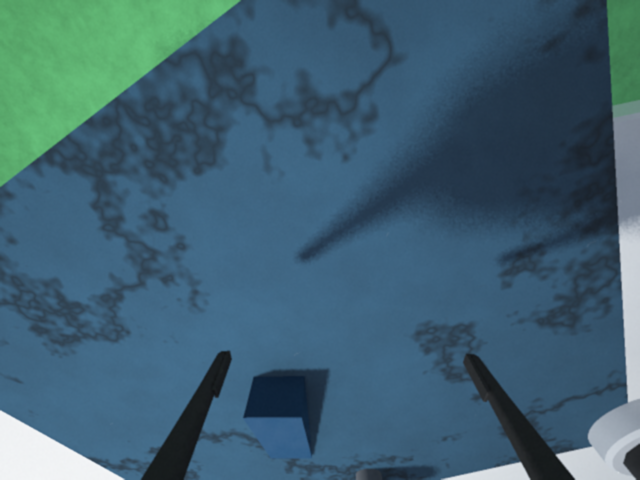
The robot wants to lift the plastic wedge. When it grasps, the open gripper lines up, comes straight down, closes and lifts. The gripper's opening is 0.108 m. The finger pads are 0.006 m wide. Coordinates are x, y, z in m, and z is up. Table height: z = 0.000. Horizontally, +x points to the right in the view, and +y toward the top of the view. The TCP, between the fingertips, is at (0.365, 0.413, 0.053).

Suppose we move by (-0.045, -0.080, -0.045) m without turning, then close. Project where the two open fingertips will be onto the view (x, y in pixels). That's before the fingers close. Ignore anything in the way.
(205, 377) and (349, 379)

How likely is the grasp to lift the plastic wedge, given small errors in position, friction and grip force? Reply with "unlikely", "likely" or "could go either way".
unlikely
